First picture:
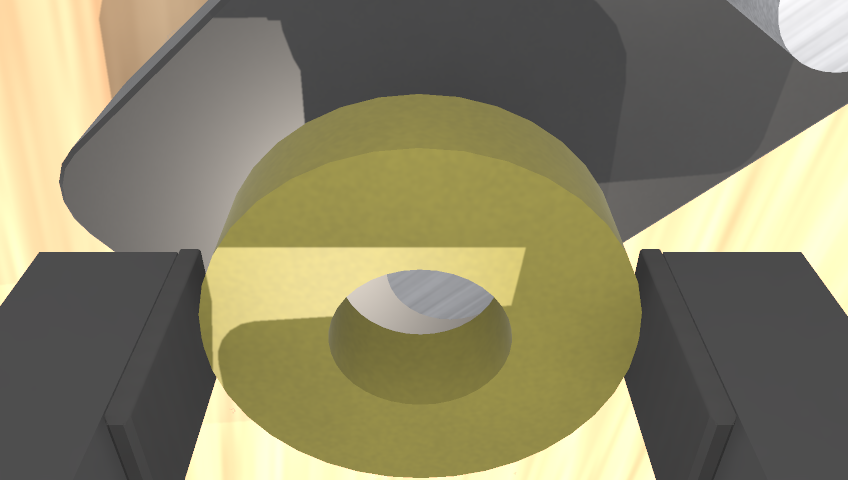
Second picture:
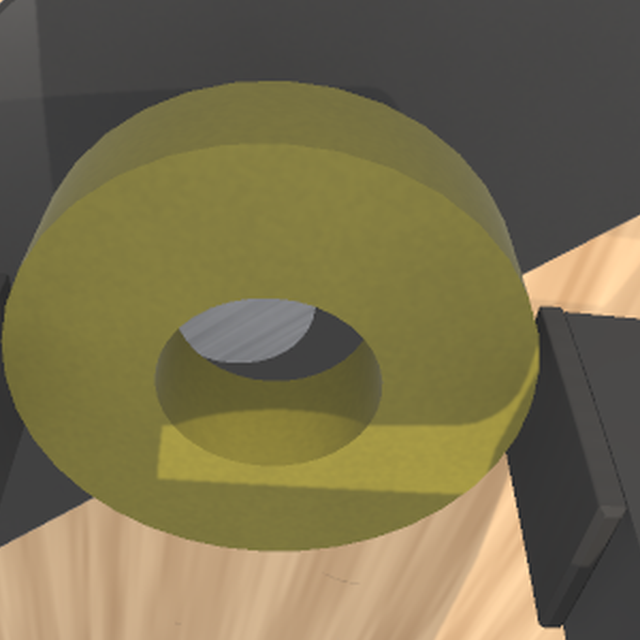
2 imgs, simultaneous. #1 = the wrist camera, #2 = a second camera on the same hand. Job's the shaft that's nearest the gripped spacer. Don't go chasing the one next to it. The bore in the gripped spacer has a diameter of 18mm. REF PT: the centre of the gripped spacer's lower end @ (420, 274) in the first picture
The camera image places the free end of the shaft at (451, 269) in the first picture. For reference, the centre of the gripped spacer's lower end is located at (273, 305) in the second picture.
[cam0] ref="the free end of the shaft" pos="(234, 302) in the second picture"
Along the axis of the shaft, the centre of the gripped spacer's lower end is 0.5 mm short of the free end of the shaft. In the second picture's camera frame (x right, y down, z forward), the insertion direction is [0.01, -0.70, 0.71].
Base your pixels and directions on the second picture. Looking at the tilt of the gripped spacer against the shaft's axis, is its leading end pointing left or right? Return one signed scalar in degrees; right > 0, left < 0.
-1
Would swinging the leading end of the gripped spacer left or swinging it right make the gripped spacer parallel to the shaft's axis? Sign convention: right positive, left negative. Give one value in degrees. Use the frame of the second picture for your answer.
1
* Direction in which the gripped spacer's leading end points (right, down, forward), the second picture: [0.00, -0.70, 0.72]
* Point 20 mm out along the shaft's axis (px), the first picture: (462, 406)
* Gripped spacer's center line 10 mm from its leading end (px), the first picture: (420, 336)
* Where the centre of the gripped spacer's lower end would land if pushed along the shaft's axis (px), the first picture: (420, 271)
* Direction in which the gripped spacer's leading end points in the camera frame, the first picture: [0.00, -0.58, 0.81]
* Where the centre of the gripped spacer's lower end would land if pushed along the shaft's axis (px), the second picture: (273, 302)
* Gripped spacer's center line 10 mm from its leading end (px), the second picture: (268, 382)
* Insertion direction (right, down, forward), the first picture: [-0.01, -0.58, 0.82]
